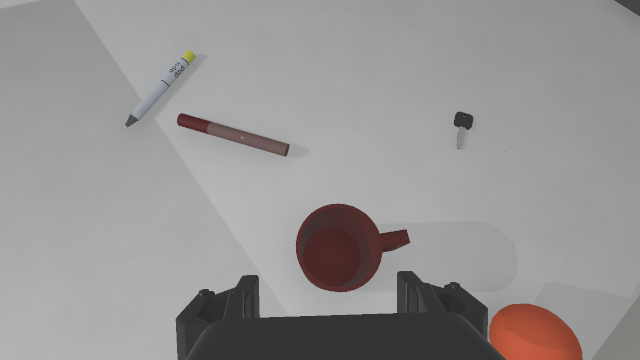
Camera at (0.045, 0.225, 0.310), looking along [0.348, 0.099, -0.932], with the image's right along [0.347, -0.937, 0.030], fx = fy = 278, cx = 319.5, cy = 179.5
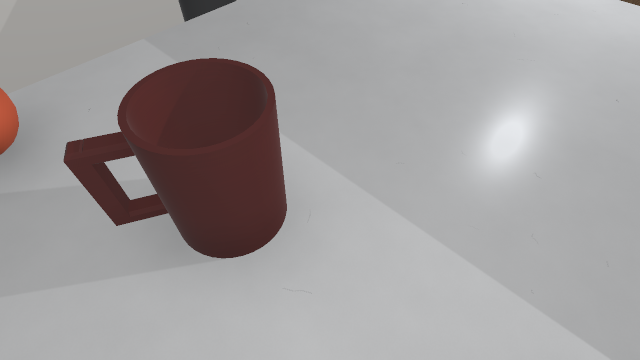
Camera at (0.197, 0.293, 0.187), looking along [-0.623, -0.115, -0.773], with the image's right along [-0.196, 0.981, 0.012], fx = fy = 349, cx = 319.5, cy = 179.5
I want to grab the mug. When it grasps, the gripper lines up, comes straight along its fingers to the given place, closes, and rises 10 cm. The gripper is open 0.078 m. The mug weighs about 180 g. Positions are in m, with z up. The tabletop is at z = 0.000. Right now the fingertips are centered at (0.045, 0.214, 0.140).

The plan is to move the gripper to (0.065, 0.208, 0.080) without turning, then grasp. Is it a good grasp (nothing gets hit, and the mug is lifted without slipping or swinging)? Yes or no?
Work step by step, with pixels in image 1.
Open fingertips: (290, 271) and (388, 268)
Their height above the table: 0.080 m
Way in: clear.
The fingers overlap it by 0.012 m from their tips.
Width at the pads: 0.066 m
Once gripped, the pads press on it about 20° from head-on.
Weight: about 180 g
Center of mass: (340, 251)
The pads can hold that.
Answer: Yes
